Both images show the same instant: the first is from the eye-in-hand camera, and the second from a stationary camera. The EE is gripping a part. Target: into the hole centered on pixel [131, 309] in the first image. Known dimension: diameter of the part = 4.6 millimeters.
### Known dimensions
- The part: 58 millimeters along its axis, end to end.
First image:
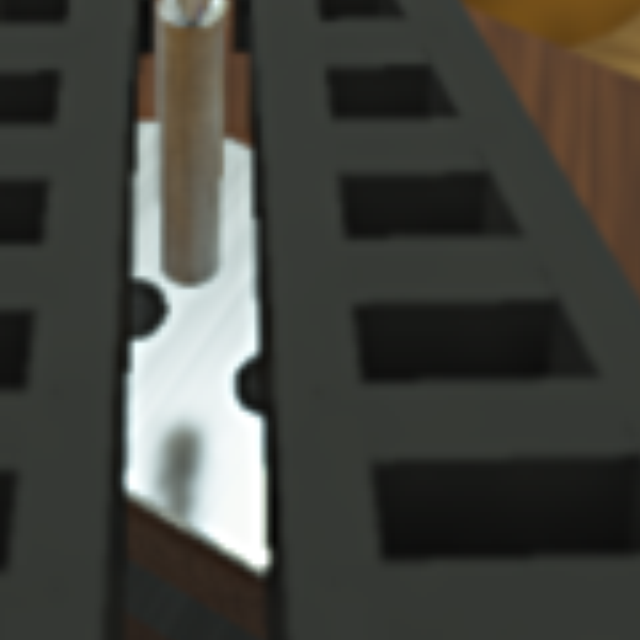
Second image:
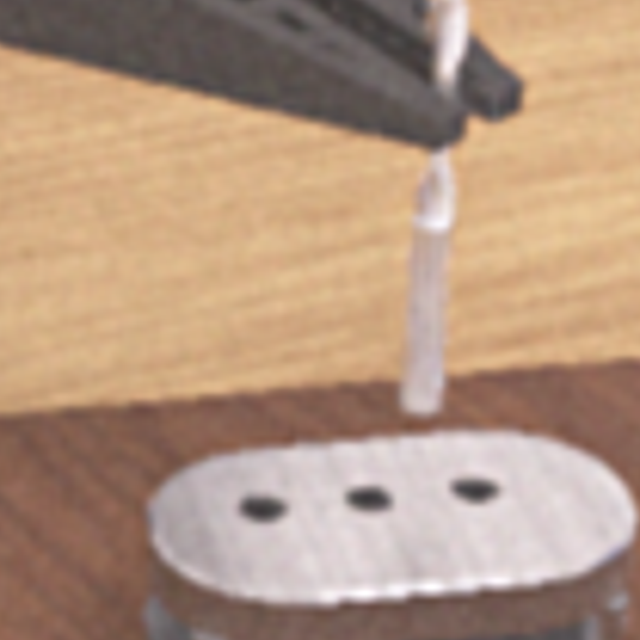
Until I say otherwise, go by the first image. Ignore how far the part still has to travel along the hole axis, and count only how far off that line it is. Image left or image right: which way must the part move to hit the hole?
Image left
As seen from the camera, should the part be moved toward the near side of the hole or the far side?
far
